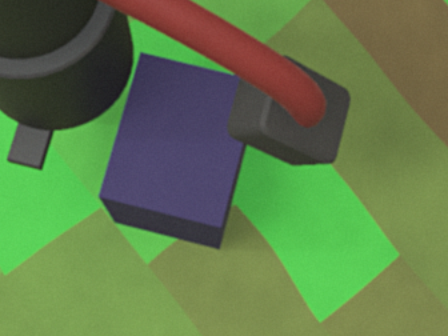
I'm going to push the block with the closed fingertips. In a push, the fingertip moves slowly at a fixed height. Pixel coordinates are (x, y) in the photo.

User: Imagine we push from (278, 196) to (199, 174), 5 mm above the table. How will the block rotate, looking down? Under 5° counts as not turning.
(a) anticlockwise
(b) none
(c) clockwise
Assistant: b
